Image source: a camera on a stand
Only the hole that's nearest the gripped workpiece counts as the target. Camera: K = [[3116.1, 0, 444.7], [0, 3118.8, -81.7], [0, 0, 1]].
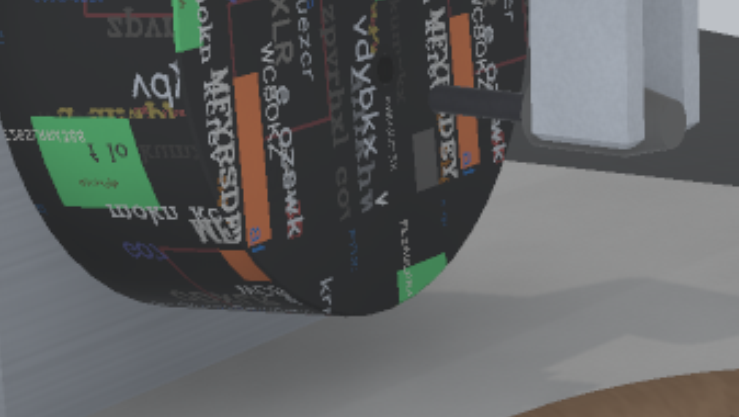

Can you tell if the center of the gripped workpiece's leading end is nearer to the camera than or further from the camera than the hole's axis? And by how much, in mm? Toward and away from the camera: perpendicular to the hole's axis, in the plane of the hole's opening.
0.3 mm further

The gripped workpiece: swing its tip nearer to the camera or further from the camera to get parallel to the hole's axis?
nearer

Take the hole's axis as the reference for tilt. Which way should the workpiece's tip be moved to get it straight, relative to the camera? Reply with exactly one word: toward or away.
toward

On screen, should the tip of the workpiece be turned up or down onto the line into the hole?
down

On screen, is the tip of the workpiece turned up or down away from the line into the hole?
up
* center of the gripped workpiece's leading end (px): [434, 97]
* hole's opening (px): [385, 69]
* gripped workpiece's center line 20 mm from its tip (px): [554, 111]
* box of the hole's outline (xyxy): [376, 54, 393, 85]
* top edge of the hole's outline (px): [385, 54]
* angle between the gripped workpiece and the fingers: 90°
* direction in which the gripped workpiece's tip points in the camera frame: [-0.81, -0.06, 0.58]
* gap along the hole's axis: 7.9 mm
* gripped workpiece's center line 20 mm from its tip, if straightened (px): [560, 99]
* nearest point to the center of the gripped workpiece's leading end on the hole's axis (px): [433, 70]
